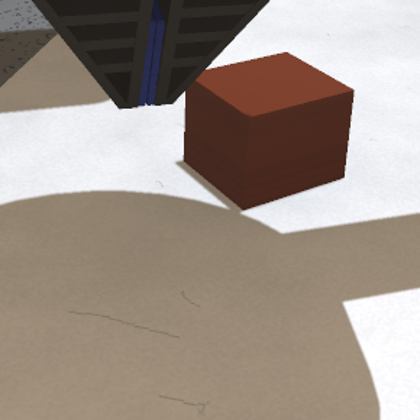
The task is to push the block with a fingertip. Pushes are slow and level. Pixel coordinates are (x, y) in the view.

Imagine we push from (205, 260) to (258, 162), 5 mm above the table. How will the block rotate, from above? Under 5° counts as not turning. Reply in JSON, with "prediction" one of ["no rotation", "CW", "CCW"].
{"prediction": "no rotation"}

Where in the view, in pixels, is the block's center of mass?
(266, 126)

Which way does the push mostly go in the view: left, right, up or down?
up
